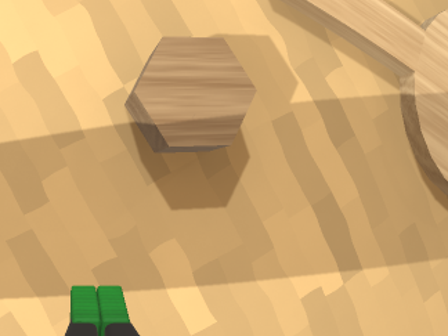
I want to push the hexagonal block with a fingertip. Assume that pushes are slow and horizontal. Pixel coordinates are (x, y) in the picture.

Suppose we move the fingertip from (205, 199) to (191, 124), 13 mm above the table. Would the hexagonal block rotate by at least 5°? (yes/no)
no
